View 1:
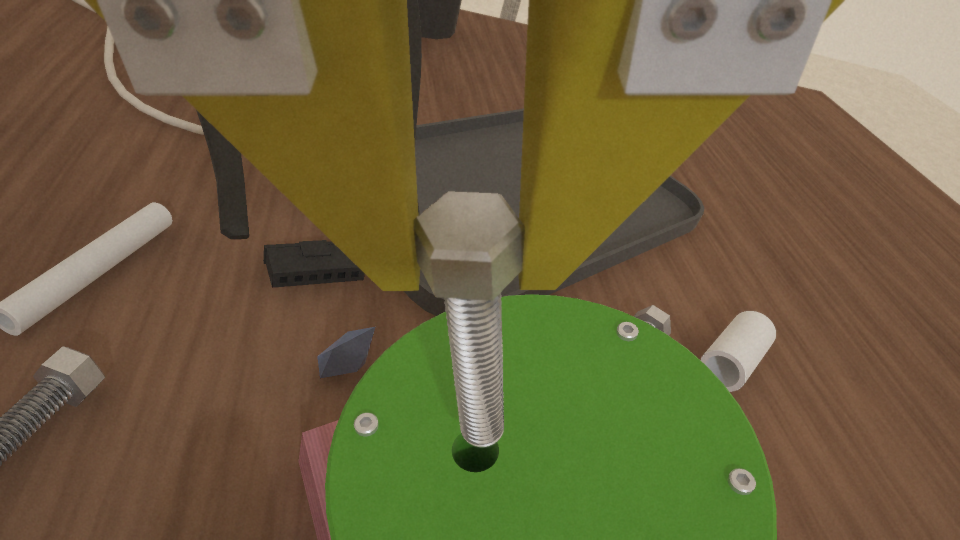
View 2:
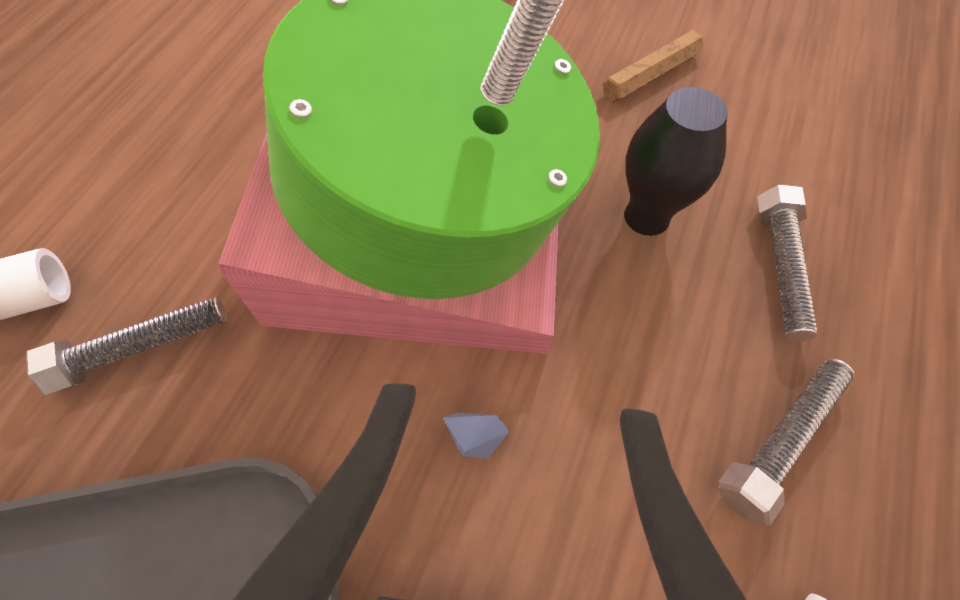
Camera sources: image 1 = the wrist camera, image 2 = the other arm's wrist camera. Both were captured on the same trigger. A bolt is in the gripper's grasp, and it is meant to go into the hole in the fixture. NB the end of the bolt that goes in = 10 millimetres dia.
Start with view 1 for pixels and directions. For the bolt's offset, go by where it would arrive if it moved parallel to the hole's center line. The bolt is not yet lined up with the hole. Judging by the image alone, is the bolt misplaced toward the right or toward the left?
Toward the right
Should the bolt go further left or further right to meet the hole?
left
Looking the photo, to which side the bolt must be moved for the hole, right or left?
Left
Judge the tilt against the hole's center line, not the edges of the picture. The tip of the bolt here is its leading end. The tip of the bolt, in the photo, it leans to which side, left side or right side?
right
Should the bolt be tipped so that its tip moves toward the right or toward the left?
Its tip should move toward the left.
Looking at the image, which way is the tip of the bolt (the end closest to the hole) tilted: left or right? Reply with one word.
right
